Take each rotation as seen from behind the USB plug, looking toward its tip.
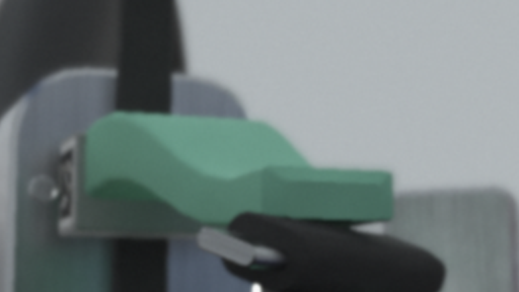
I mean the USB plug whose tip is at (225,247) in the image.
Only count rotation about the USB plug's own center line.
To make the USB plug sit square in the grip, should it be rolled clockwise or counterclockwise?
clockwise
